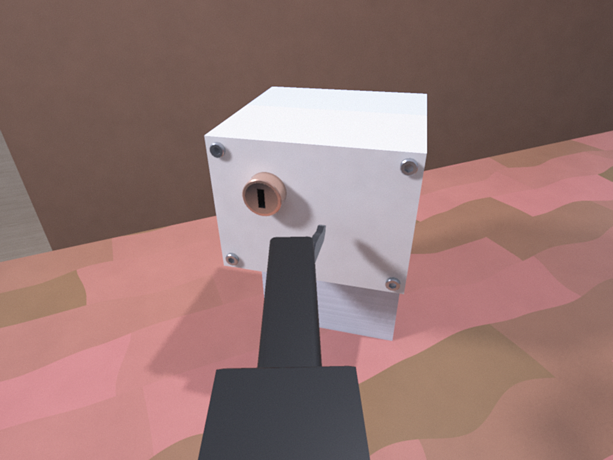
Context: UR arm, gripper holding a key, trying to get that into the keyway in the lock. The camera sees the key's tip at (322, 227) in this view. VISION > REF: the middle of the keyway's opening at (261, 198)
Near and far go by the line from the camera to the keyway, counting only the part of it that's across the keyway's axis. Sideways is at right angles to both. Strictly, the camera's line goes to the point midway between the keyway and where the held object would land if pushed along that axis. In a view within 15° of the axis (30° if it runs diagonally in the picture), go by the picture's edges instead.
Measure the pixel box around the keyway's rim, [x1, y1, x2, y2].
[256, 188, 265, 208]
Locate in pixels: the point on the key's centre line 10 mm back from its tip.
(317, 240)
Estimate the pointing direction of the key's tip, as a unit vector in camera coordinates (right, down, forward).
[0.26, -0.52, 0.82]
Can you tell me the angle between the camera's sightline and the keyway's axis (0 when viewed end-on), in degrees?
35 degrees
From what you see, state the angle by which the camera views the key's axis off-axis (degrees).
34 degrees
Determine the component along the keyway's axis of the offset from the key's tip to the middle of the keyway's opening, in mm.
1.1 mm
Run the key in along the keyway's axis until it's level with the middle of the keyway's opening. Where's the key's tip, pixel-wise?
(323, 226)
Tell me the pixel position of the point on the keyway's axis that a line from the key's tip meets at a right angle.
(260, 200)
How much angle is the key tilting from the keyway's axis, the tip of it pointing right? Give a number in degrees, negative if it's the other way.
0
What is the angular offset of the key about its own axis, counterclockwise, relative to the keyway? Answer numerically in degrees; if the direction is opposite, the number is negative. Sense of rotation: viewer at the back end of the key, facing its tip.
0
